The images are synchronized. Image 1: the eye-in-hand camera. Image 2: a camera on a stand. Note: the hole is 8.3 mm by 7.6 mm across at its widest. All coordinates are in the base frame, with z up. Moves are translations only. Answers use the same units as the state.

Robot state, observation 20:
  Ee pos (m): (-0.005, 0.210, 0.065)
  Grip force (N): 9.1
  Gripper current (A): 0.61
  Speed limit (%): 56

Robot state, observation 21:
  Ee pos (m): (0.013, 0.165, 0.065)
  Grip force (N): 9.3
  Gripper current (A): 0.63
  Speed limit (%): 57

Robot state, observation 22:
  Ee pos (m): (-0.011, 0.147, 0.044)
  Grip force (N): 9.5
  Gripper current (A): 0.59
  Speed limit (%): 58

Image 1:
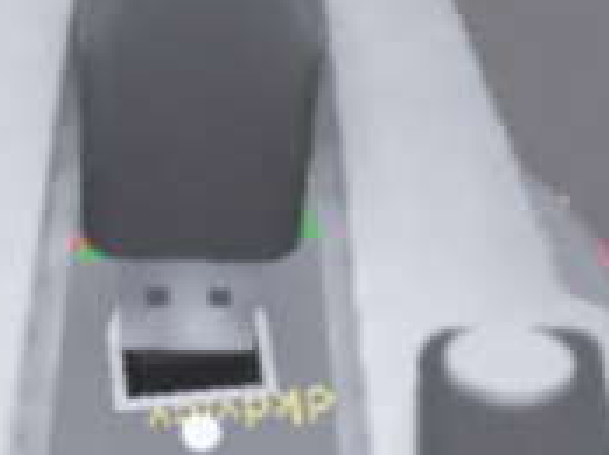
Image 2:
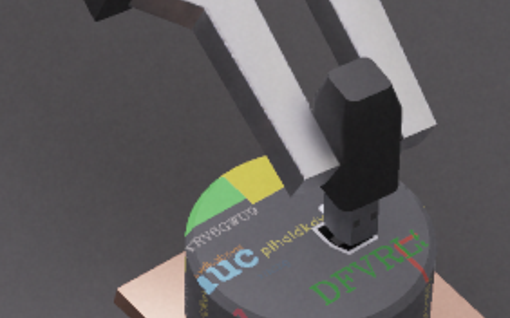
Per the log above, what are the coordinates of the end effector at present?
(-0.011, 0.147, 0.044)
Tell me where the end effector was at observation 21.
(0.013, 0.165, 0.065)
